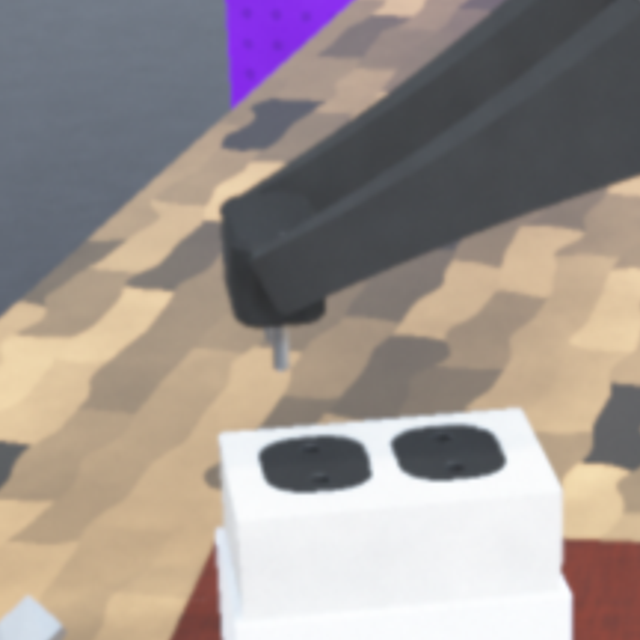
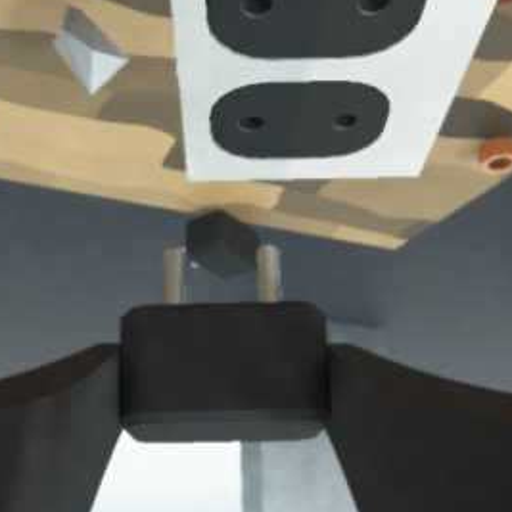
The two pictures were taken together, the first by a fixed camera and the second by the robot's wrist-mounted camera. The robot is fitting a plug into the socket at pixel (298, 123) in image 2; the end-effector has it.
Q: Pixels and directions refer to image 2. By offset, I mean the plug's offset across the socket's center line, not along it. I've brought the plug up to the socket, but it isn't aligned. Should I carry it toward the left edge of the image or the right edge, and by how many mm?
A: The right edge, 16.6 mm

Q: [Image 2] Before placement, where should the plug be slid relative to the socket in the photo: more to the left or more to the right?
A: It should be slid more to the right.

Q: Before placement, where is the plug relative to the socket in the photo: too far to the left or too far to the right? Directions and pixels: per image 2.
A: It's too far to the left.

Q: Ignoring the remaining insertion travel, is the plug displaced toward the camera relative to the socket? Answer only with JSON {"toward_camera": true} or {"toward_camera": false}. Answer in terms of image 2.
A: {"toward_camera": false}

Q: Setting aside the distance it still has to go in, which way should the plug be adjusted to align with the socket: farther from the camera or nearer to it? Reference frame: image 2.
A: Nearer

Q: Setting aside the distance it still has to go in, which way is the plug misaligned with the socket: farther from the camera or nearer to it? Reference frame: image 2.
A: Farther
